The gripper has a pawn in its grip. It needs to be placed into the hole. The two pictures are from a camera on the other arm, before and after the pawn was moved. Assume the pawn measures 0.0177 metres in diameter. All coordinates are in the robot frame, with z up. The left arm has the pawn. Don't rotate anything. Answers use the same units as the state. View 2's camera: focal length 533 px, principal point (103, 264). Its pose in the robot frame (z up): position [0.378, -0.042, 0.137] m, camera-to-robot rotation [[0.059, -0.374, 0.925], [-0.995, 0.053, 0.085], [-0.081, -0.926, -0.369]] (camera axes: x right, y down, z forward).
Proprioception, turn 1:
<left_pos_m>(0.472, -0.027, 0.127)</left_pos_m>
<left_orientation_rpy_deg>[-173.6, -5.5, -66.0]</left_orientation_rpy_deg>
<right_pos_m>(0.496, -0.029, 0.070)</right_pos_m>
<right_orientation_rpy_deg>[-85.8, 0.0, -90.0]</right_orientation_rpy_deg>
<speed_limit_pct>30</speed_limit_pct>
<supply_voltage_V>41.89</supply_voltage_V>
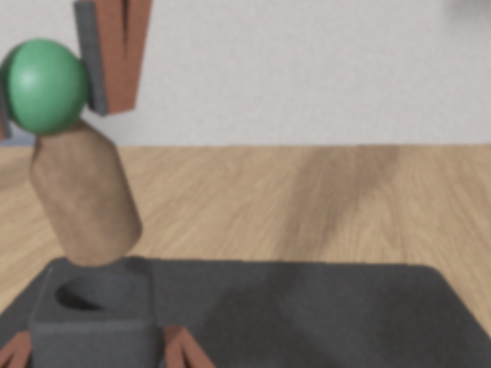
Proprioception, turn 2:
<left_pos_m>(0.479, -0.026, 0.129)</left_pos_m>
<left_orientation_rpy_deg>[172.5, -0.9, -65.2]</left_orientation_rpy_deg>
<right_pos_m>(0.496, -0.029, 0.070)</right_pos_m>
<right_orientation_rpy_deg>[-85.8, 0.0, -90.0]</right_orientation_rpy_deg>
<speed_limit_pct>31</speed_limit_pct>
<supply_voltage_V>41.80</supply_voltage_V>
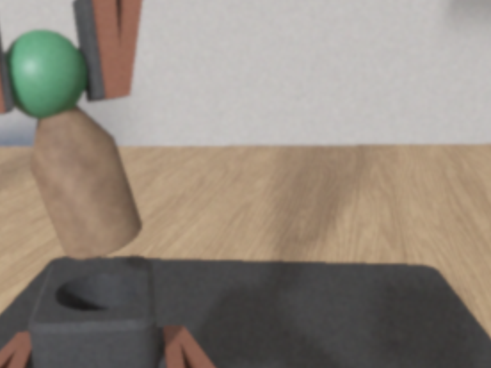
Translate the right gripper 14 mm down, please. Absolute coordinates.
(0.496, -0.029, 0.056)
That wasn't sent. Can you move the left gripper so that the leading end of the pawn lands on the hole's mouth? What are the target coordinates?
(0.486, -0.023, 0.114)
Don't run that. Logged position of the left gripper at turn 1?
(0.472, -0.027, 0.127)
